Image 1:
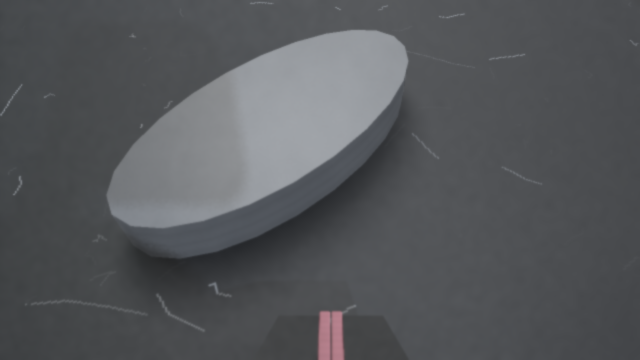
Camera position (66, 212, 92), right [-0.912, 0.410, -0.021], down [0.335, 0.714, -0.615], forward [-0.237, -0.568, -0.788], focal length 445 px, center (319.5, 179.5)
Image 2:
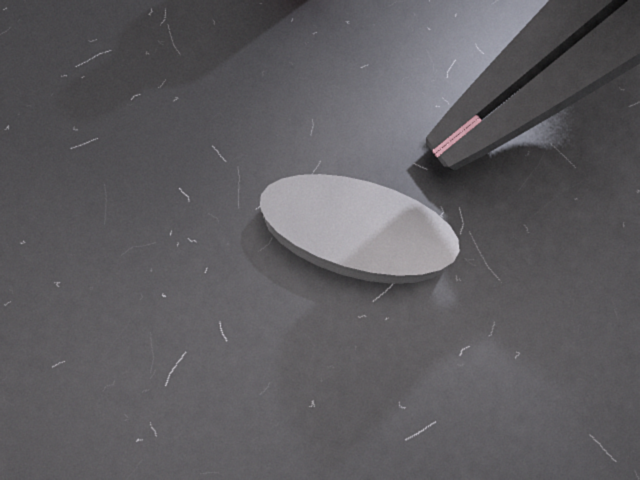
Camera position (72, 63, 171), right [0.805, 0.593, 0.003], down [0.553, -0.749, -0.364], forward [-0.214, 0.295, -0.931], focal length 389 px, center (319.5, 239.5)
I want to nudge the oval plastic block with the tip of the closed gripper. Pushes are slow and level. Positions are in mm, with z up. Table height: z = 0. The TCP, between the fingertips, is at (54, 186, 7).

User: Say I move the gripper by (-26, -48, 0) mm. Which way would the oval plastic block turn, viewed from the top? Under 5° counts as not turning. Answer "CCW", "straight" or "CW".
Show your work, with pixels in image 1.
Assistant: The push goes from (330, 336) to (343, 129).
In image 1, it goes mostly up.
The center of mass is at (278, 128).
The push's line passes right of the center of mass.
Pushing up, right of the center of mass, turns it counterclockwise.
Answer: CCW

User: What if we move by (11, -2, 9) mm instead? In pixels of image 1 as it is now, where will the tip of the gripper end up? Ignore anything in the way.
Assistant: (266, 334)
